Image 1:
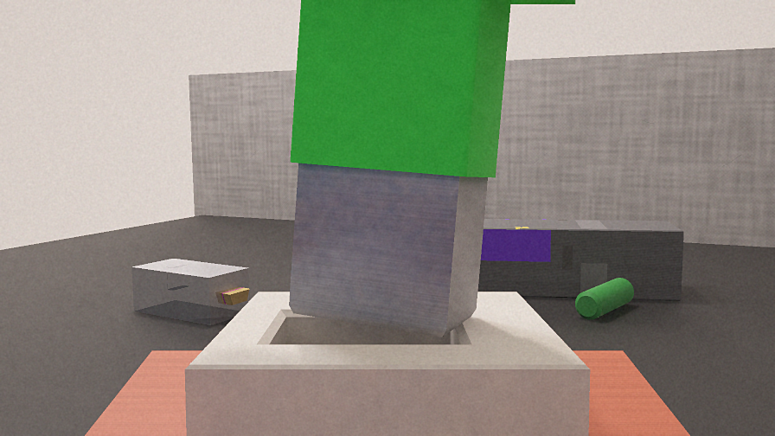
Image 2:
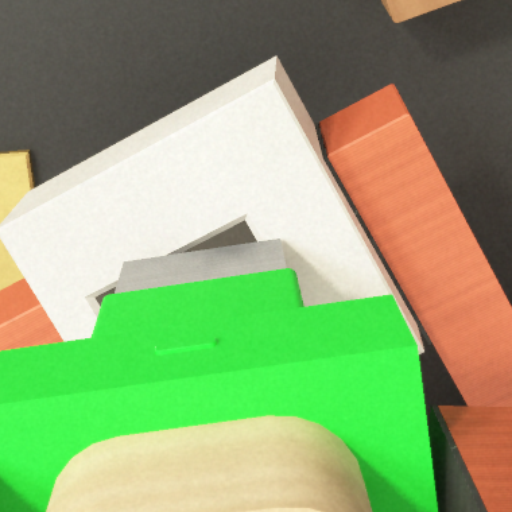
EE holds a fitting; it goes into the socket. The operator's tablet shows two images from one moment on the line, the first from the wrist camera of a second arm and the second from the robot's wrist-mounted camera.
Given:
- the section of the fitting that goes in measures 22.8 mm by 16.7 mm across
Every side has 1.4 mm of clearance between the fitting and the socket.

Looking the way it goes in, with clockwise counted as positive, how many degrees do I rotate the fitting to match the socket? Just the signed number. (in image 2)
-20
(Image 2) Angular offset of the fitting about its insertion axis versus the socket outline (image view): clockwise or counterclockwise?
clockwise
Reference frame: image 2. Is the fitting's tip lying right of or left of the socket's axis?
right
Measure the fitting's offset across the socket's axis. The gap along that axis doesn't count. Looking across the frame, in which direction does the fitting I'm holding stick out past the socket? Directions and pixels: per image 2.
To the right.
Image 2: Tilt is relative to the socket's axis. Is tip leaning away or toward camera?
away
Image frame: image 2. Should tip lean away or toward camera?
toward
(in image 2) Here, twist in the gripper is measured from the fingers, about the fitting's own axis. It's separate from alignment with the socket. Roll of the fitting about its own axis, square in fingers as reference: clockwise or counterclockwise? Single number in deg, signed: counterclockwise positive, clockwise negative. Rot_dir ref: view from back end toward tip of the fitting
+10
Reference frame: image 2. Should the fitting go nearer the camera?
No
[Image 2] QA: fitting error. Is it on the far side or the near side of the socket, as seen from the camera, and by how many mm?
Near side, 3.0 mm
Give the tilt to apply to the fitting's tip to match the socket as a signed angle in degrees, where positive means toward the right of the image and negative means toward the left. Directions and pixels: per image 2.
+3°
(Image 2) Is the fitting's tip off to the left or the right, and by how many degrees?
The left, 3°
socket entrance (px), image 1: (366, 325)
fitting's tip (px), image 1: (385, 314)
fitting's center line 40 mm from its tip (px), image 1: (407, 34)
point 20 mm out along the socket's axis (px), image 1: (366, 184)
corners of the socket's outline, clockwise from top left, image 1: (286, 310), (450, 310), (463, 342), (265, 342)
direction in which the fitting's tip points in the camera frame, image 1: [-0.08, 0.99, 0.08]
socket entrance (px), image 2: (200, 316)
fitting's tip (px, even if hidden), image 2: (210, 302)
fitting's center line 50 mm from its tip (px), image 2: (207, 452)
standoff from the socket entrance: 1.1 mm
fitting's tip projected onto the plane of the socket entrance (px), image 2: (211, 299)
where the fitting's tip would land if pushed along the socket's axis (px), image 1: (385, 322)
